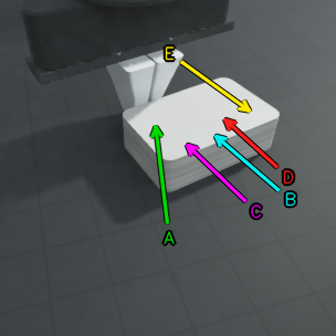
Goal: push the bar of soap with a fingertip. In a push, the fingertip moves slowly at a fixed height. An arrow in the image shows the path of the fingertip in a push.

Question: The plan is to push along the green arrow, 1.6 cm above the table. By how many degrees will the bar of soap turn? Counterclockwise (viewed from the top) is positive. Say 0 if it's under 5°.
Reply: -36
